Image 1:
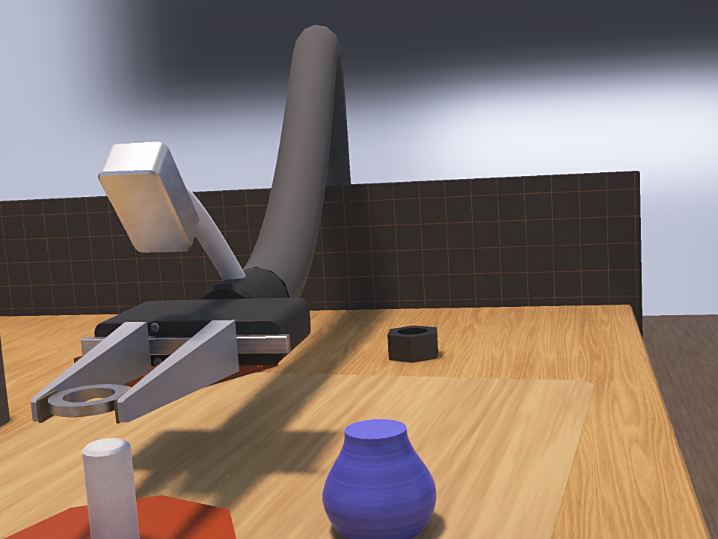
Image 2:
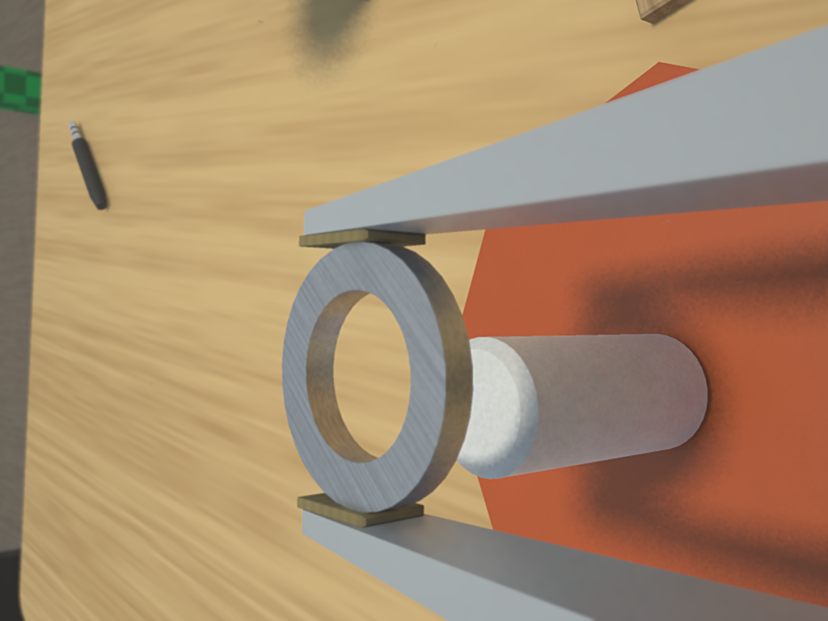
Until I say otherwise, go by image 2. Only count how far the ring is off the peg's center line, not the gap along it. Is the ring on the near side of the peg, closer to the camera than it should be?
Yes
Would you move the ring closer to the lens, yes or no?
No
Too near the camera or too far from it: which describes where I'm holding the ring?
Too near the camera.
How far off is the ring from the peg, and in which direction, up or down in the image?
5.6 mm up
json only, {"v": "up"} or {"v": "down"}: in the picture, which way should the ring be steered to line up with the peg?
{"v": "down"}
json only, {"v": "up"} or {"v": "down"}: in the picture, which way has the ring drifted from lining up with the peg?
{"v": "up"}
